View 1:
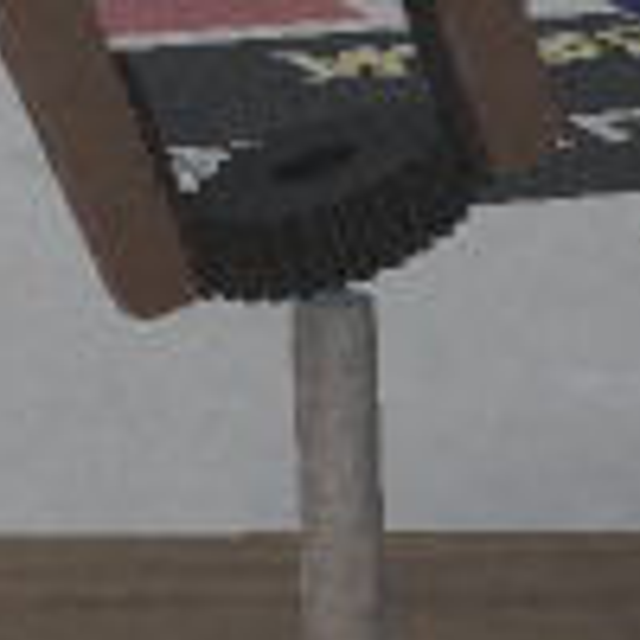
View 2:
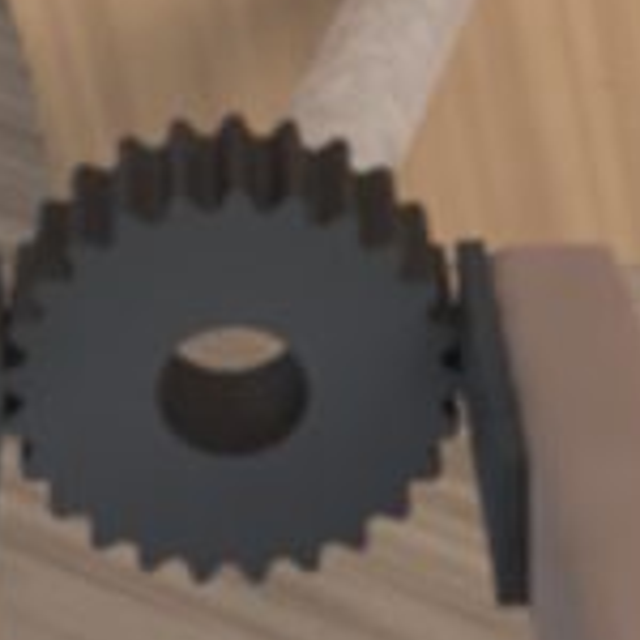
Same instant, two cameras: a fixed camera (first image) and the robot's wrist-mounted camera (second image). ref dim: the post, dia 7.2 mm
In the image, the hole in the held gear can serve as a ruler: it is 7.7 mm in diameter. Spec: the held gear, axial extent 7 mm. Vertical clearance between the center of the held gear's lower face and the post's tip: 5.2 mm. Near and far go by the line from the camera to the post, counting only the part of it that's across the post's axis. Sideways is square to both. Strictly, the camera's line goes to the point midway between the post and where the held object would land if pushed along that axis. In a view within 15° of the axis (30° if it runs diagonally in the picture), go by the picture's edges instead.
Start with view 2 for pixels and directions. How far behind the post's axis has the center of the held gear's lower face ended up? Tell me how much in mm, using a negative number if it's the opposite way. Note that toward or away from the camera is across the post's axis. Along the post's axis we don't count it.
-1
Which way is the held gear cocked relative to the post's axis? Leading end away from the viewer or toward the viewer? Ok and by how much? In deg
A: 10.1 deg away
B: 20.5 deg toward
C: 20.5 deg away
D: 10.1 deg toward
A
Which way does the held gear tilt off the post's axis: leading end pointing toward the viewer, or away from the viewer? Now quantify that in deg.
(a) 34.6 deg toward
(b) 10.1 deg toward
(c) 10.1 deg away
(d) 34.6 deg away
c
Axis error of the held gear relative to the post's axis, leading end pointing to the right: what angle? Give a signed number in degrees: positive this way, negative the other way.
-16.5
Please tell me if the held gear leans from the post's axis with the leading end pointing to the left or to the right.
Left
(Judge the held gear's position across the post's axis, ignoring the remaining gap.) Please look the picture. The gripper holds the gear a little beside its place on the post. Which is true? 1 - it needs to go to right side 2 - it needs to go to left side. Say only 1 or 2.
1
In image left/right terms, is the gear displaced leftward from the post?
Yes
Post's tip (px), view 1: (332,298)
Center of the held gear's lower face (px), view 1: (344,241)
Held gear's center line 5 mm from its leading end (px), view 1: (323,187)
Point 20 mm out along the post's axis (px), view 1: (323,62)
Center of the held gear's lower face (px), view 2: (230,308)
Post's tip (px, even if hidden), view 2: (276,273)
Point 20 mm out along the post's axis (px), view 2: (154,523)
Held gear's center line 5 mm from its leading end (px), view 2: (232,366)
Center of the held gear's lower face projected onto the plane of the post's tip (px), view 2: (259,249)
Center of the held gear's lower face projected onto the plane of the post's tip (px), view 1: (346,301)
